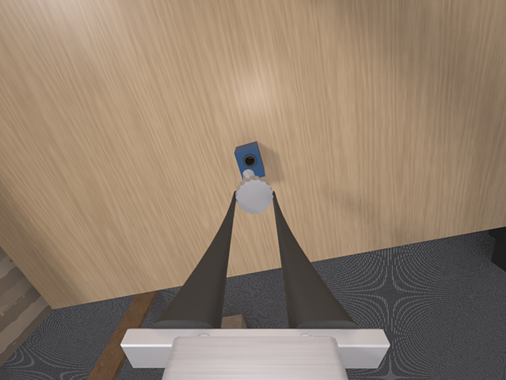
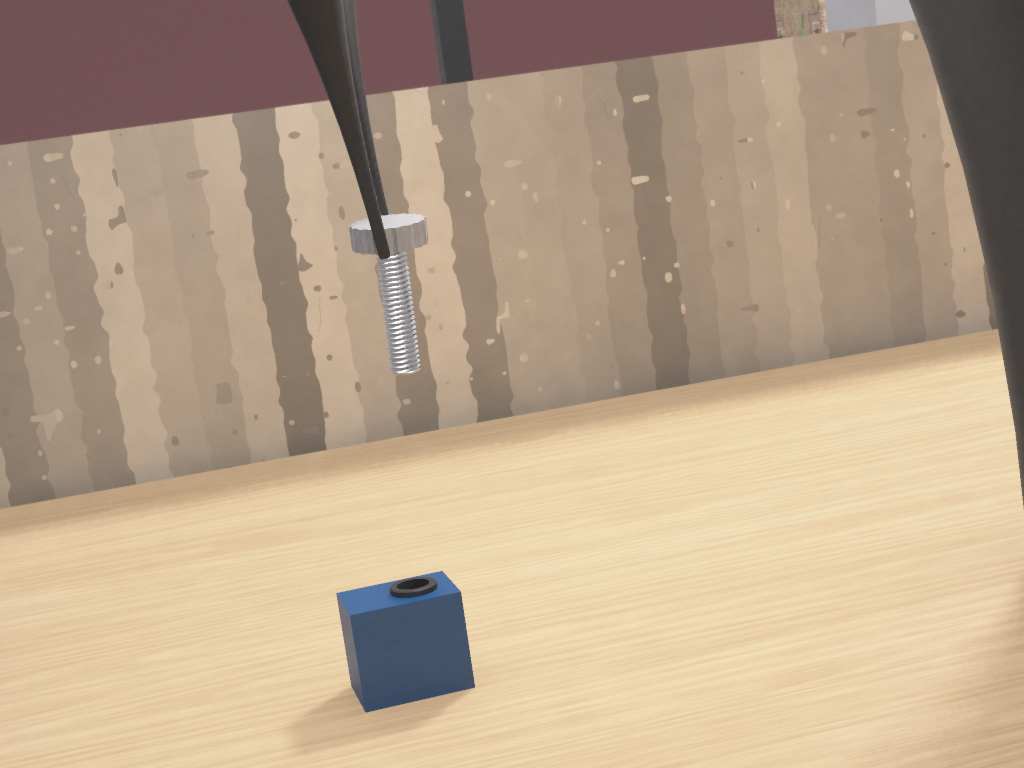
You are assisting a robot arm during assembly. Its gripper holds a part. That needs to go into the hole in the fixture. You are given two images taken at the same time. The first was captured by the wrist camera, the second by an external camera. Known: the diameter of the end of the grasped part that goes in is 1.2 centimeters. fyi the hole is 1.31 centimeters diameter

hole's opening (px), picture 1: (249, 160)
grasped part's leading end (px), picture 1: (248, 174)
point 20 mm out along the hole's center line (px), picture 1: (249, 165)
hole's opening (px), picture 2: (413, 584)
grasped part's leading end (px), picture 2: (405, 370)
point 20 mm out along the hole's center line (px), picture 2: (405, 535)
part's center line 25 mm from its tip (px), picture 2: (398, 307)
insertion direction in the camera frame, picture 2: [0.14, 0.97, 0.18]
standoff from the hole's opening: 0.084 m
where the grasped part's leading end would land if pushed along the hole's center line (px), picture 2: (437, 580)
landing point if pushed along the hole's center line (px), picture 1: (249, 153)
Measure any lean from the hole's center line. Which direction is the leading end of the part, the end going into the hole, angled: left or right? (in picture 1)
left
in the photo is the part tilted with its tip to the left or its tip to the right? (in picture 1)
left
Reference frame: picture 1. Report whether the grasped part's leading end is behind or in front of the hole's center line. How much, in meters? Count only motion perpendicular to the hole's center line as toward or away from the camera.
0.010 m in front
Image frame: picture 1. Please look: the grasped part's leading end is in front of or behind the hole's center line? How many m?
0.010 m in front
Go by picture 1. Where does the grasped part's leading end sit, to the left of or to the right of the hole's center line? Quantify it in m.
0.001 m left
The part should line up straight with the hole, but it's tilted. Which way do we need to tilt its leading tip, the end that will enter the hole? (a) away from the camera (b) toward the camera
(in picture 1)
b
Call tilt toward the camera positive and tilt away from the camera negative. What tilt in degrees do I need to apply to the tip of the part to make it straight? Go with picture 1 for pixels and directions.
+3°
